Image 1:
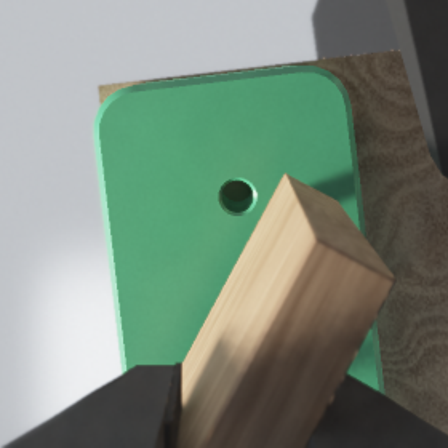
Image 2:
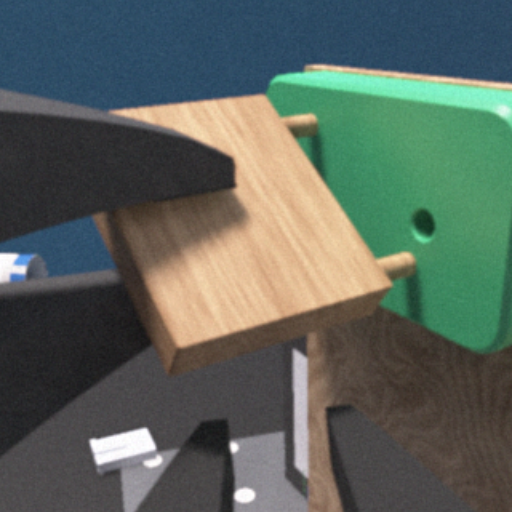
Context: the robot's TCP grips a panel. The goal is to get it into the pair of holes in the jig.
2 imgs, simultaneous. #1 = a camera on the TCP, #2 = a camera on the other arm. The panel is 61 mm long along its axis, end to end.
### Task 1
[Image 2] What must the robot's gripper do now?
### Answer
Turn the panel 34.9 deg counterclockwise, as seen from its rear end. Move the panel 2.7 mm down in the image and 2.1 mm away from the camera. Then slide it straight in.

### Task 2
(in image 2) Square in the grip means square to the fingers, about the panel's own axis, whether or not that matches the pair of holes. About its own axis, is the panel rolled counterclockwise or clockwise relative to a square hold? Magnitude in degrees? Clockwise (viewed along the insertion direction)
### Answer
28.2 deg clockwise
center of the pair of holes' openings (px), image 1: (251, 311)
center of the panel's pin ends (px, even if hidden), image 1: (234, 308)
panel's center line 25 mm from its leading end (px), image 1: (233, 358)
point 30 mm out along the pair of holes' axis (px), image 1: (255, 375)
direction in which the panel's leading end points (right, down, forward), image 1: [0.00, 0.00, 1.00]
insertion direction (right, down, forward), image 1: [0.00, 0.00, 1.00]
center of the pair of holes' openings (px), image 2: (356, 202)
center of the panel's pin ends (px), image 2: (358, 190)
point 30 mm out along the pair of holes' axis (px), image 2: (249, 225)
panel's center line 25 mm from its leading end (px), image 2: (270, 208)
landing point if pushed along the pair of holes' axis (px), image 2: (359, 190)
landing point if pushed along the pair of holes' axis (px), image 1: (234, 307)

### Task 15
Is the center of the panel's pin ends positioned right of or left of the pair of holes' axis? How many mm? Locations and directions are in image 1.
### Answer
3.3 mm left

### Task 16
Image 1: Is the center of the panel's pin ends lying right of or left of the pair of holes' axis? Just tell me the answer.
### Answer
left
